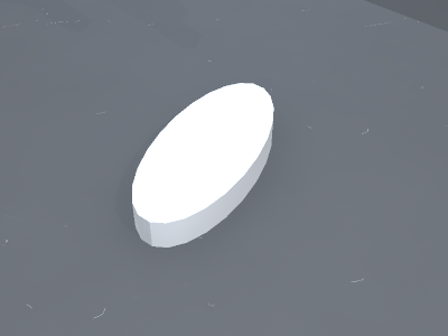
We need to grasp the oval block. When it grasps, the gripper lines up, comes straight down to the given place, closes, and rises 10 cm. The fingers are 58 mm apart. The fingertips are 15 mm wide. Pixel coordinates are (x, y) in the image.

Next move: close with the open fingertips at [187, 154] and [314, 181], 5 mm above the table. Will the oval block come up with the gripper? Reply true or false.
false
